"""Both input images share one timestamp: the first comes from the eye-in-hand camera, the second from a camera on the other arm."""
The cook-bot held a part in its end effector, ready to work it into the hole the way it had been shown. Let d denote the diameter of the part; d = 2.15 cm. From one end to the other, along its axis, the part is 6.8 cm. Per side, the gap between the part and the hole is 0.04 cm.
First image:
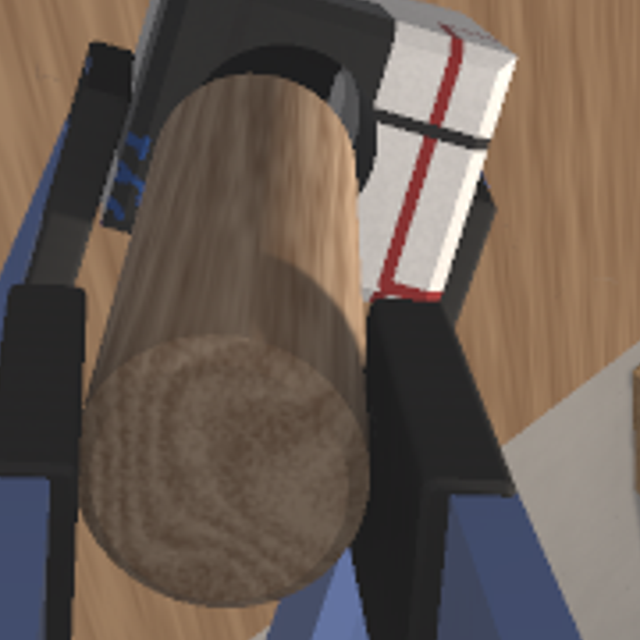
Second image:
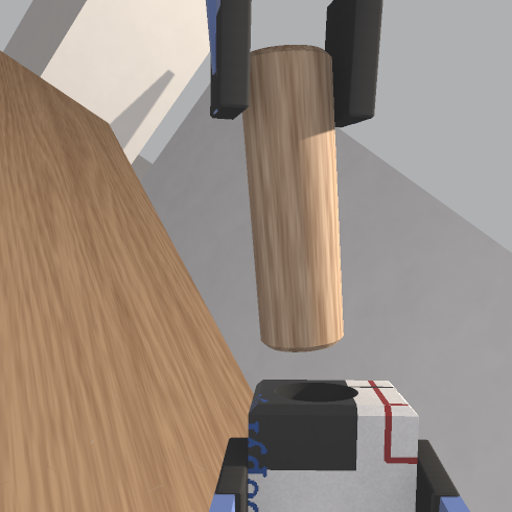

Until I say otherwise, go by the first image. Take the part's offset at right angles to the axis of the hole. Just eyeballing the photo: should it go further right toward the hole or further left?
It should go further right.
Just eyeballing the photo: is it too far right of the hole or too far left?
It's too far left.
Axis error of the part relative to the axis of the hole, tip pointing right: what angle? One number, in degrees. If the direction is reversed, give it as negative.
6
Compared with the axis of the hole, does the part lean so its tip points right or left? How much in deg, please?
6° right
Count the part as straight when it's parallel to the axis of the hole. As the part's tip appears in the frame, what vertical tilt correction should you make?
Tip tilted down
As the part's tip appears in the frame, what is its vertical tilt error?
Tip tilted up
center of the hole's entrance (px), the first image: [280, 140]
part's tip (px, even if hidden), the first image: [254, 166]
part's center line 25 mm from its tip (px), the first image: [244, 254]
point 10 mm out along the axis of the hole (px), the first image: [288, 160]
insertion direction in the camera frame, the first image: [-0.01, -0.10, 0.99]
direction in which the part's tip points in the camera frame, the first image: [0.10, -0.21, 0.97]
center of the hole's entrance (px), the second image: [316, 391]
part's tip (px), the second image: [302, 341]
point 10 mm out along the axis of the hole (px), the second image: [316, 354]
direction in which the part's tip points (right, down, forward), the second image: [0.07, 0.97, 0.25]
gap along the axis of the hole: 13 mm
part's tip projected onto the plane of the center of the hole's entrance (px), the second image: [301, 392]
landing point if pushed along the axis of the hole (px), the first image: [245, 139]
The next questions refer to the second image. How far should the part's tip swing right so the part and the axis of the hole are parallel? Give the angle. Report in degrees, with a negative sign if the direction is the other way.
-4
